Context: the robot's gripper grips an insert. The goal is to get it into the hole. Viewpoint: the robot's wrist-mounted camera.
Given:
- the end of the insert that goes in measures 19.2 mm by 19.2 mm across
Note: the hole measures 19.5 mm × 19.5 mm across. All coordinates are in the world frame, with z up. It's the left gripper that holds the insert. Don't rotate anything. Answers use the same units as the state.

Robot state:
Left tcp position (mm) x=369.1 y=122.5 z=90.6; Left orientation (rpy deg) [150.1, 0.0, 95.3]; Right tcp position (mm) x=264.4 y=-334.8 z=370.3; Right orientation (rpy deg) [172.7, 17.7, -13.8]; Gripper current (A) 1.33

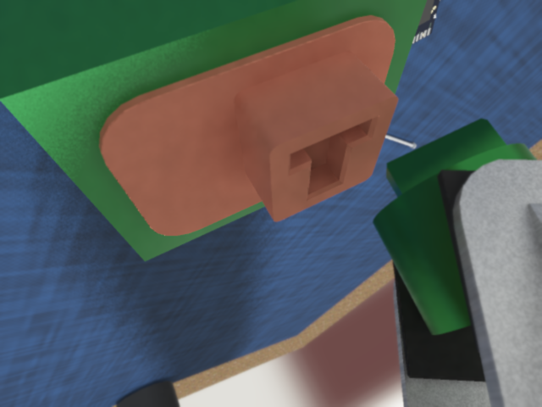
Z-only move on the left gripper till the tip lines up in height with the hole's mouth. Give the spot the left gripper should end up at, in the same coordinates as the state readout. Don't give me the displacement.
x=369.1 y=122.5 z=79.2
